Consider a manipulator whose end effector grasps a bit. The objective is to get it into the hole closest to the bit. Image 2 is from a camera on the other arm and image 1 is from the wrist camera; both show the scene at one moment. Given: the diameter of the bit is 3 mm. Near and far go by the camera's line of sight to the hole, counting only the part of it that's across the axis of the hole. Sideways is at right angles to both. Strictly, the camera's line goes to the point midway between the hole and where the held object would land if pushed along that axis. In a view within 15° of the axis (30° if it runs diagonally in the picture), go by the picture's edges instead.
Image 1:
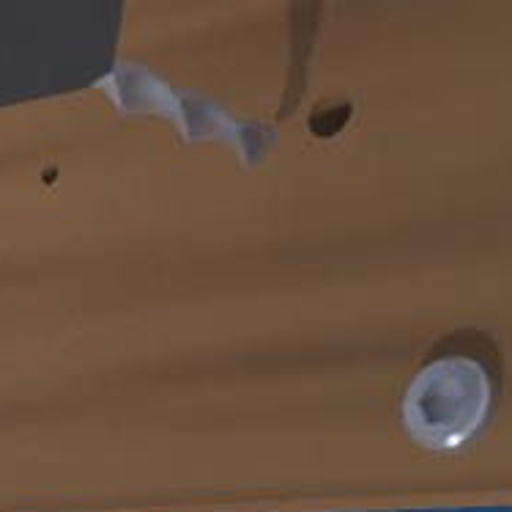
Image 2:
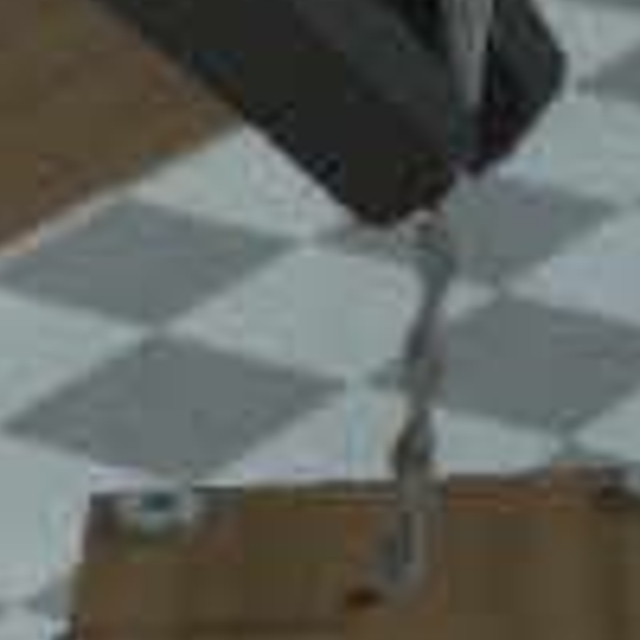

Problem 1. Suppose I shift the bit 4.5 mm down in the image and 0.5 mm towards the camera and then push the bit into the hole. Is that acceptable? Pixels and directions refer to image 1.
No. That move goes the wrong way. Tilt the bit's tail end 6.3° up in the image and 8.6° away from the camera, pivoting on its leading end. Shift the bit 4.5 mm up in the image and 0.5 mm towards the camera. Then guide it straight in.
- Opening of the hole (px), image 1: (329, 113)
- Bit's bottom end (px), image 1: (261, 148)
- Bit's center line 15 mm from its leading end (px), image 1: (141, 94)
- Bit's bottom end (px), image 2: (399, 581)
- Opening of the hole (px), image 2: (357, 599)
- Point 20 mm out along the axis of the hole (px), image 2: (331, 338)
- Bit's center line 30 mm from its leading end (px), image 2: (447, 166)
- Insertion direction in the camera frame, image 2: [-0.01, 0.84, 0.54]
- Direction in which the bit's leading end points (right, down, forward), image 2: [-0.18, 0.86, 0.47]
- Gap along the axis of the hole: 3.1 mm
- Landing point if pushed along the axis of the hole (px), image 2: (402, 620)
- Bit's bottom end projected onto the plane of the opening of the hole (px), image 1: (284, 165)
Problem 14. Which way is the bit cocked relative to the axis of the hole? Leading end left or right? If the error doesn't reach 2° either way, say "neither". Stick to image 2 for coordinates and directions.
Left
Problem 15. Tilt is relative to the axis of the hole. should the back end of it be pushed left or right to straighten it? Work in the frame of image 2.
left
